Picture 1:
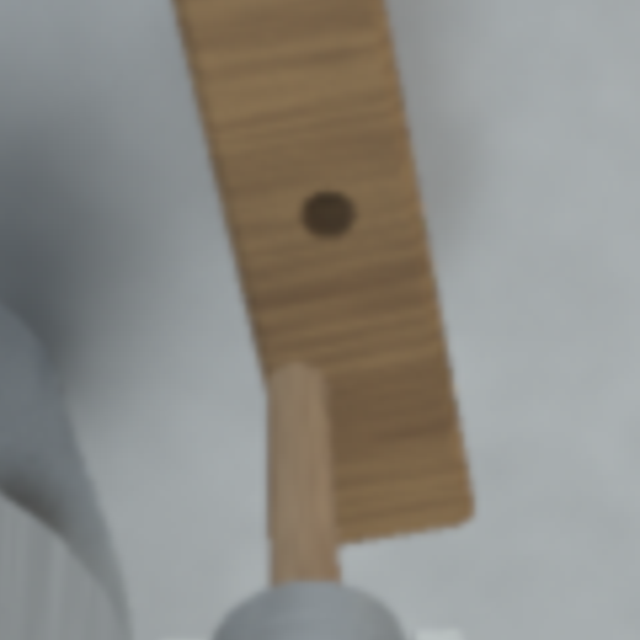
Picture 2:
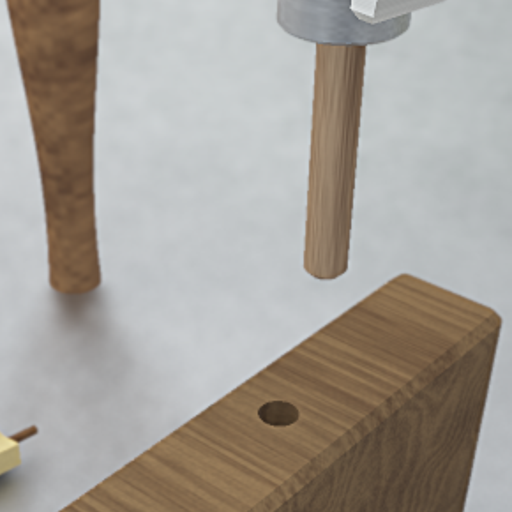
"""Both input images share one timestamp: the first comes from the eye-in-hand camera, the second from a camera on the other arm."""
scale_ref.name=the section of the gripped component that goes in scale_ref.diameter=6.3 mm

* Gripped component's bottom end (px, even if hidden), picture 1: (295, 382)
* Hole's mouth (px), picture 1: (328, 214)
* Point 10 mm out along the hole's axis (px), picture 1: (331, 262)
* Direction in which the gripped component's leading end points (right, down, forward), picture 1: [-0.05, -0.39, 0.92]
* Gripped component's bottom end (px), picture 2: (324, 272)
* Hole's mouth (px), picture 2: (278, 413)
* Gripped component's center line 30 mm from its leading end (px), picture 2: (339, 67)
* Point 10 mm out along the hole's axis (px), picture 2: (281, 362)
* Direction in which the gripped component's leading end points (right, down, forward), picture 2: [0.00, 0.79, 0.62]
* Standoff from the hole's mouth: 27 mm
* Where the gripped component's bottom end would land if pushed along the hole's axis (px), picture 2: (312, 418)
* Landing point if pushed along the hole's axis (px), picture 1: (292, 240)

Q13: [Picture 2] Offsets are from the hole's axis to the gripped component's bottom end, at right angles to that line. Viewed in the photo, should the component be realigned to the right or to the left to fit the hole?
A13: Left

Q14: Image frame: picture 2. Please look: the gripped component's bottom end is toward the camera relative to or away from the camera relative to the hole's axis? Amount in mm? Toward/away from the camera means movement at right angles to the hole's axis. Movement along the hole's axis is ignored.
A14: Toward, 1 mm

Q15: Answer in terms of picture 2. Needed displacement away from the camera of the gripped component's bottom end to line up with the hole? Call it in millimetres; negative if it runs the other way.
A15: 1

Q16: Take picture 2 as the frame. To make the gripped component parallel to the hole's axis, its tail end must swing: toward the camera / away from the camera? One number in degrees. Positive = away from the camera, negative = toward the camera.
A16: 0

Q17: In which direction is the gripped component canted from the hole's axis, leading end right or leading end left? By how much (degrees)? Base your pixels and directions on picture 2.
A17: 0°
